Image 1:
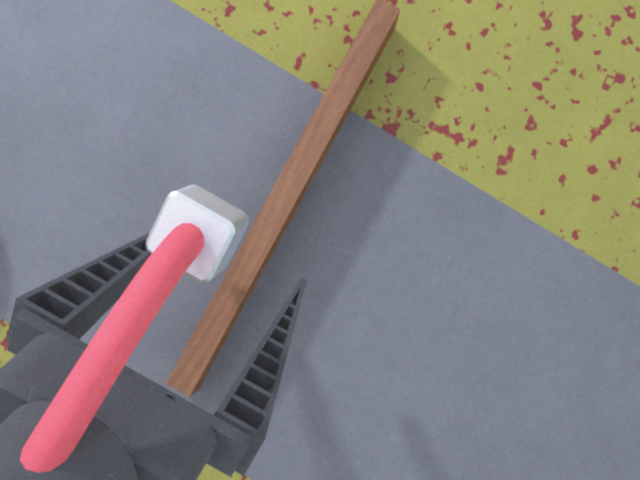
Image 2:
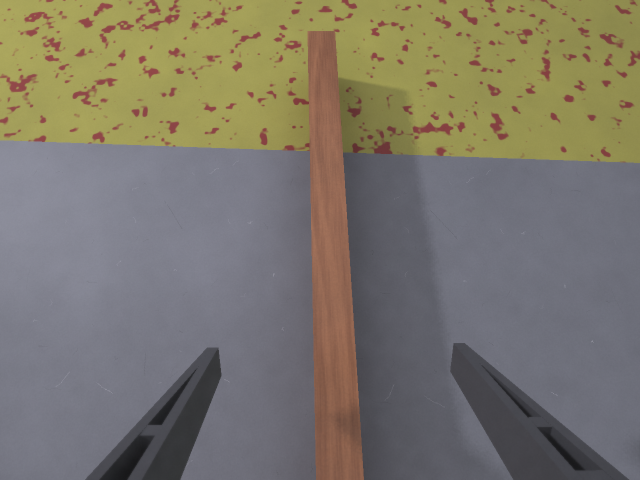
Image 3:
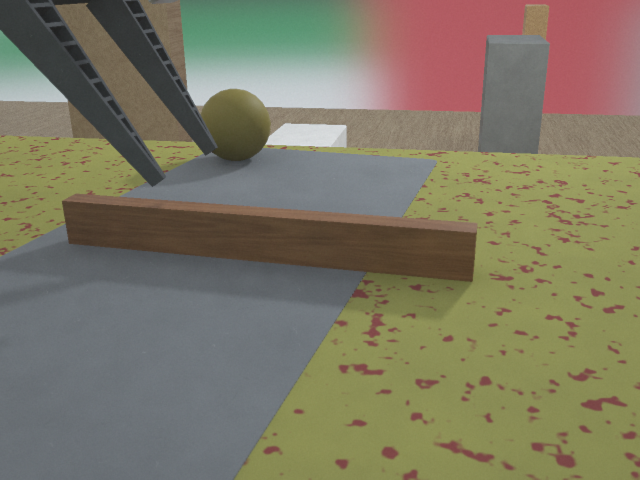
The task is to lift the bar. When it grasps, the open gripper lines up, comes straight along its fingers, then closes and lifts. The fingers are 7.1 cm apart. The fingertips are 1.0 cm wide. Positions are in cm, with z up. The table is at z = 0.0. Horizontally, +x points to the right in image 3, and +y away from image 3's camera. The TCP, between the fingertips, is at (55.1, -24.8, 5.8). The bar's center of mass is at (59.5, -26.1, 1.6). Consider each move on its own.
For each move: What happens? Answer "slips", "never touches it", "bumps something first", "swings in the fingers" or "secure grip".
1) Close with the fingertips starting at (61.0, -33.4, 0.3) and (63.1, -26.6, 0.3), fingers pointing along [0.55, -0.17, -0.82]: bumps something first
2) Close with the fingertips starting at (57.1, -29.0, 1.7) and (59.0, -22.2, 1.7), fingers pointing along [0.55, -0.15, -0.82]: secure grip
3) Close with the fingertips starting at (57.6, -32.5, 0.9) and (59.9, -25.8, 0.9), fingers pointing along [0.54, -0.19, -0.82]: bumps something first
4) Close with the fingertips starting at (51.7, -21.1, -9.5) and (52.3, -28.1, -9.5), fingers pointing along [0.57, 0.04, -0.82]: bumps something first
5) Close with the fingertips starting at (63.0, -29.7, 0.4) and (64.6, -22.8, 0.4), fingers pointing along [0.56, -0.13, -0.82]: secure grip
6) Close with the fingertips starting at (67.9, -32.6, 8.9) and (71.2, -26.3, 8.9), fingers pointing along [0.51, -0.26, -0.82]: never touches it
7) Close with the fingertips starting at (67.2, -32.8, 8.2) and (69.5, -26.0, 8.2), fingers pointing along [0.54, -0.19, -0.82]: never touches it
